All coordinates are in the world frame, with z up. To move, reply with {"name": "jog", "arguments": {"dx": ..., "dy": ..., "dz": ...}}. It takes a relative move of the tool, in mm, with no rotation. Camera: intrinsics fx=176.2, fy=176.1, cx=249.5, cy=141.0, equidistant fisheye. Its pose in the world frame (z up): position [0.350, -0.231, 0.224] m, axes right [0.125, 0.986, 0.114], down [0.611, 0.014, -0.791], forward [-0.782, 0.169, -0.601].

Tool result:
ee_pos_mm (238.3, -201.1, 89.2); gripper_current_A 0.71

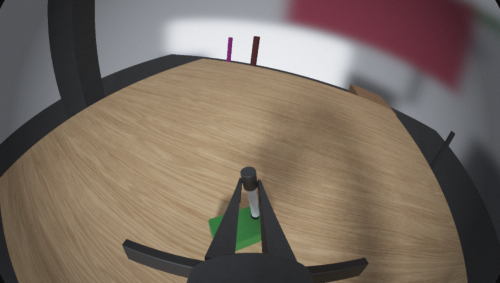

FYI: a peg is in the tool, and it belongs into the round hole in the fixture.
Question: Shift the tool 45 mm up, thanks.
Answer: {"name": "jog", "arguments": {"dx": 0.0, "dy": 0.0, "dz": 45.0}}
